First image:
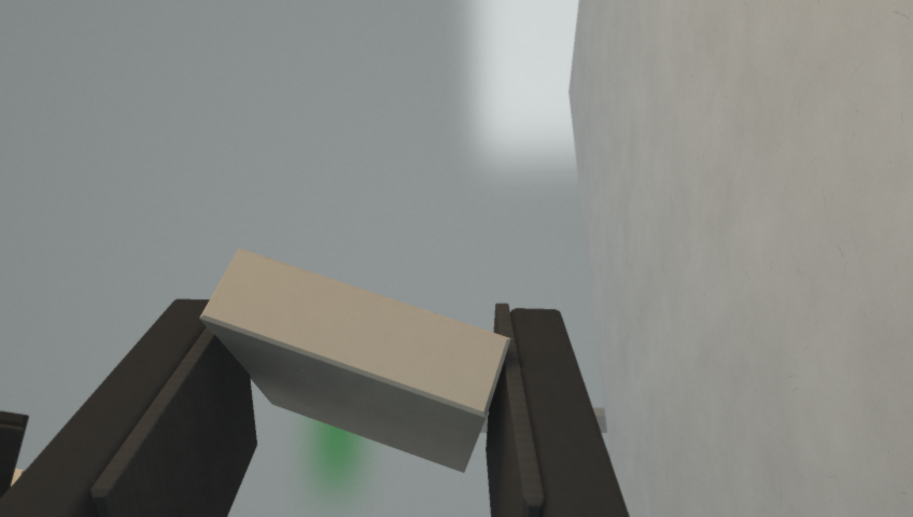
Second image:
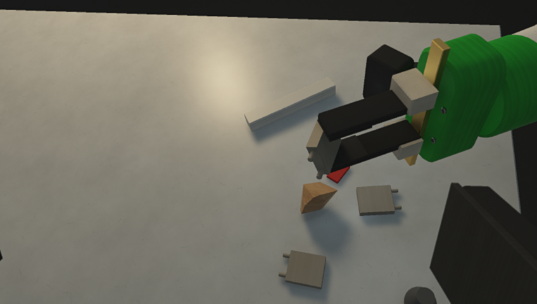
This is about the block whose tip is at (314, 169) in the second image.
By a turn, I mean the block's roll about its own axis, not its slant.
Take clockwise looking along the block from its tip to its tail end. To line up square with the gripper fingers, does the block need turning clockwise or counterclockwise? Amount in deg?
18° clockwise
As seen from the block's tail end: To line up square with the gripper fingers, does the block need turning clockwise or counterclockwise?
Counterclockwise
